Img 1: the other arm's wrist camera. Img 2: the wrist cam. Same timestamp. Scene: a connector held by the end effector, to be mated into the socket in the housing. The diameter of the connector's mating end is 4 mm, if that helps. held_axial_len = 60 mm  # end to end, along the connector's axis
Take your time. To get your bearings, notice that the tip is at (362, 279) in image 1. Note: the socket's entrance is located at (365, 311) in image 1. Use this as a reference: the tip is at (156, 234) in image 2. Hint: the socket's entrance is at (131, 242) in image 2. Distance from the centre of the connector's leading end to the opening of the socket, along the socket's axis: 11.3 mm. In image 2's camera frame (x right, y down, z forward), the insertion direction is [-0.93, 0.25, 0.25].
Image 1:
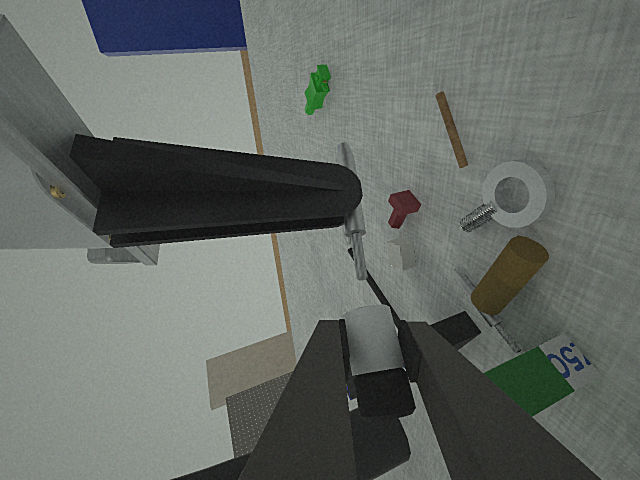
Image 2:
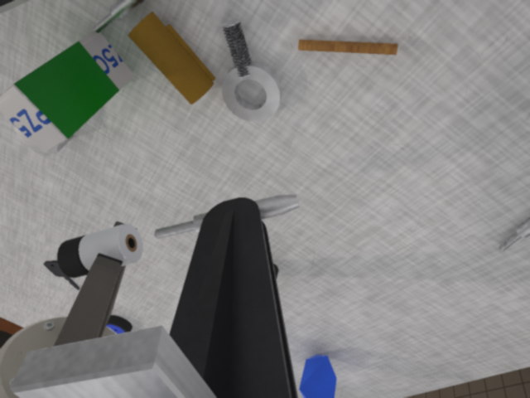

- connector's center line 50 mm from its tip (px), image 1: (345, 164)
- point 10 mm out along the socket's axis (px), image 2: (152, 237)
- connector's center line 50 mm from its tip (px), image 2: (274, 206)
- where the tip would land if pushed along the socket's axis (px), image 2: (132, 240)
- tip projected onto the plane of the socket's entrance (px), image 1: (369, 310)

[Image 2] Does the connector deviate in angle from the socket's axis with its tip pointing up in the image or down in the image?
up

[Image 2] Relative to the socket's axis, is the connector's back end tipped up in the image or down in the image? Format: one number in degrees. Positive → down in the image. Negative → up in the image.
1.7

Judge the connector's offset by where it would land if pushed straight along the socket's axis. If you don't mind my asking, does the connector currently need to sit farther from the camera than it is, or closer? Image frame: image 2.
closer

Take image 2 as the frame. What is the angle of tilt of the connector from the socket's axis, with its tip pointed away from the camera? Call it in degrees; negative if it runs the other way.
-5.4

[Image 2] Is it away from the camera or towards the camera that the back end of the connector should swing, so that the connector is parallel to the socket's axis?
towards
